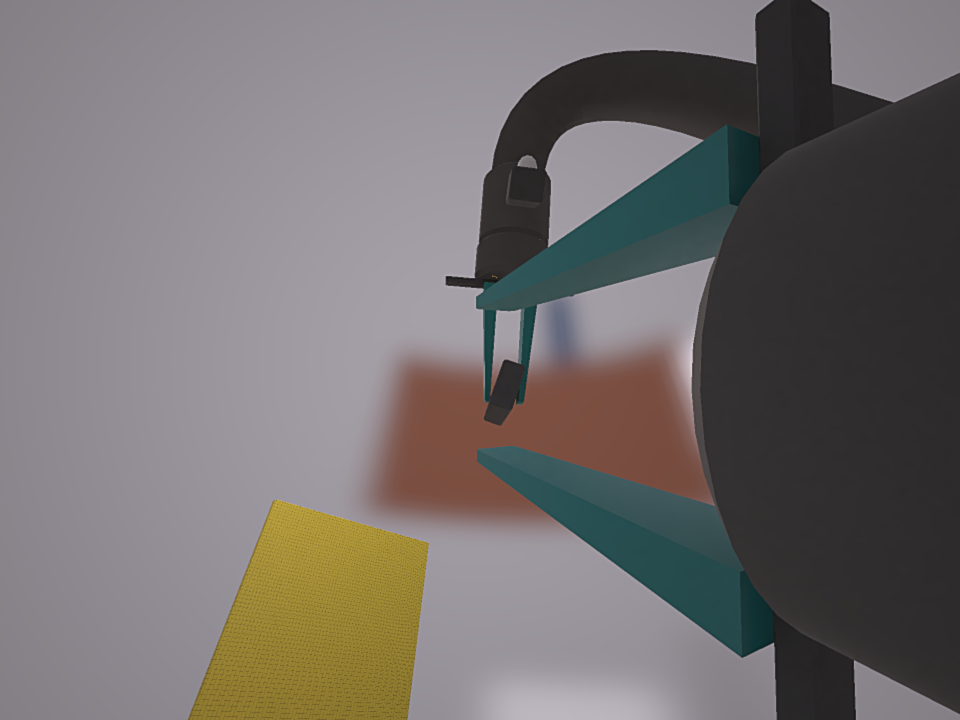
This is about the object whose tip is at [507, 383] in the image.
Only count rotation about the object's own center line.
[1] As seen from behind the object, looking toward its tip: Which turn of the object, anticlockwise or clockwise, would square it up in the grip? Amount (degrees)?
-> clockwise, 16°
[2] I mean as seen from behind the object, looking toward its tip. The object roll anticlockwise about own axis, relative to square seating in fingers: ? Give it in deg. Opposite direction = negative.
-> +16
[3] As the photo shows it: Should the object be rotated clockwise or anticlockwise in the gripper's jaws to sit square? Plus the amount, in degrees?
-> anticlockwise, 16°
